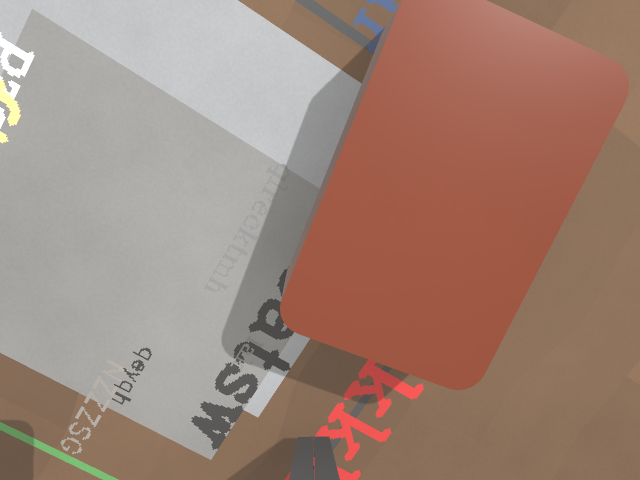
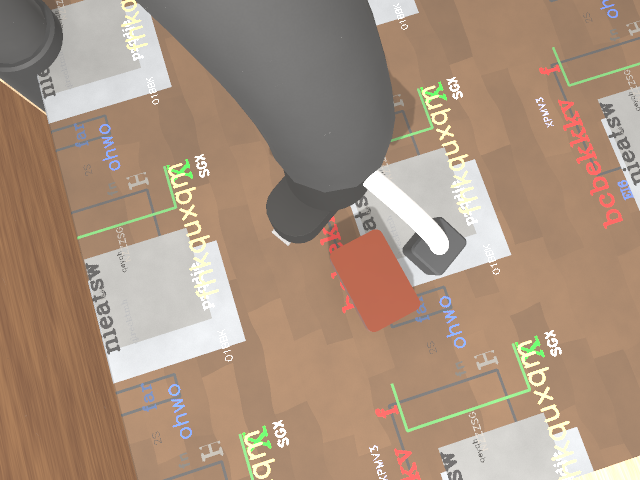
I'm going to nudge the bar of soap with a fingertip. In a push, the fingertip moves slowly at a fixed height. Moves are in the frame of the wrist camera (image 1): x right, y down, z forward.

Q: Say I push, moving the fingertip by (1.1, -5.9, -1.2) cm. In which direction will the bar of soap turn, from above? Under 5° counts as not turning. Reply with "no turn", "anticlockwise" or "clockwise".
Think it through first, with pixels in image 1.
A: The push goes from (313, 459) to (352, 275).
In image 1, it goes mostly up.
The center of mass is at (431, 198). Projected to the push's height, it's at (423, 196).
The push's line passes left of the center of mass.
Pushing up, left of the center of mass, turns it clockwise.
Answer: clockwise

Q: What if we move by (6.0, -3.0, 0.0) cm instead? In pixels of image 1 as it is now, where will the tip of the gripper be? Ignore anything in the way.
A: (505, 365)
